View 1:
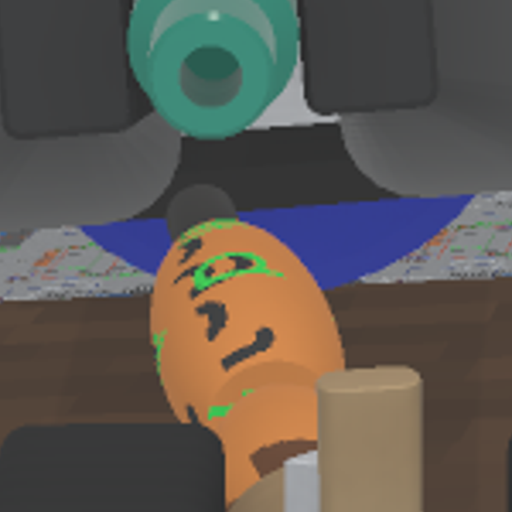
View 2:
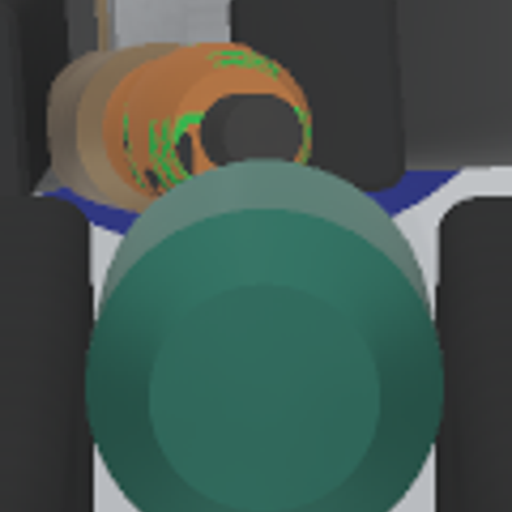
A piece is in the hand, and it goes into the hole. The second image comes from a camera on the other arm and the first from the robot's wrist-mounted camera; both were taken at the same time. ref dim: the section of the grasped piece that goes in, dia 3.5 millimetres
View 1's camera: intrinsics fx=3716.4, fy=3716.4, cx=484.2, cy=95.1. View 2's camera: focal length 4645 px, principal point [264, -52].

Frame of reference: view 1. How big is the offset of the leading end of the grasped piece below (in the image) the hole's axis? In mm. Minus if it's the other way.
0.1

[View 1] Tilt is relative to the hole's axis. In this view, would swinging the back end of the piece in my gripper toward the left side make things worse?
No

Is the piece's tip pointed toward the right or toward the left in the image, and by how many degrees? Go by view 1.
Toward the left, 8°

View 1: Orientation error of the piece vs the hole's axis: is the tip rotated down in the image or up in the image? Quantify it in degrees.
7 degrees up

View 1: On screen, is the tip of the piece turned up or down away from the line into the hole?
up
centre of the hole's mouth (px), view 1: [210, 77]
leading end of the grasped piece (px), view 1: [200, 216]
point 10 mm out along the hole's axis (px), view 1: [207, 110]
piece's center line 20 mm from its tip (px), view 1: [252, 364]
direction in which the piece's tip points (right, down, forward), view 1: [-0.19, -0.30, 0.93]
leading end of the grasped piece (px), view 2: [263, 134]
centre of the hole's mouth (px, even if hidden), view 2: [264, 268]
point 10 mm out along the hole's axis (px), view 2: [264, 224]
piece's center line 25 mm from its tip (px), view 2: [197, 131]
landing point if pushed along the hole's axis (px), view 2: [262, 271]
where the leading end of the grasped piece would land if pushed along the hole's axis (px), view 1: [211, 78]
